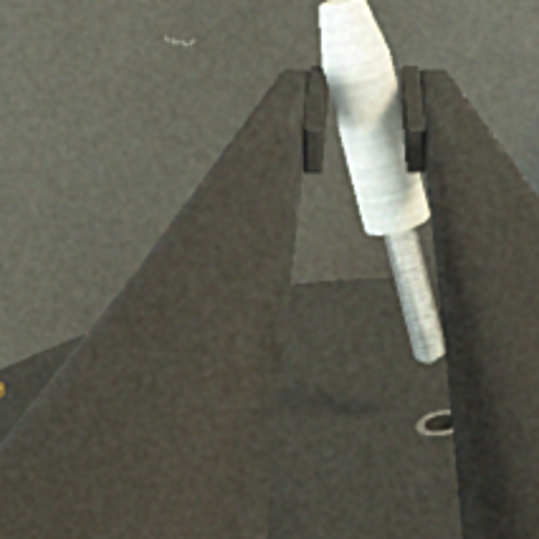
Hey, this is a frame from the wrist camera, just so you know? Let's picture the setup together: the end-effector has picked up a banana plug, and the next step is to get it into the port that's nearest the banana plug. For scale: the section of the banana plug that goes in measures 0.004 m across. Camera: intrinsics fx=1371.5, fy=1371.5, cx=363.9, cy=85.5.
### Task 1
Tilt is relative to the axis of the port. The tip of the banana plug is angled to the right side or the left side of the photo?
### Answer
It is angled to the right side.
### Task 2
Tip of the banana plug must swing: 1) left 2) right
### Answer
1
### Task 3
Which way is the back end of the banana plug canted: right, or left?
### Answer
It's canted left.
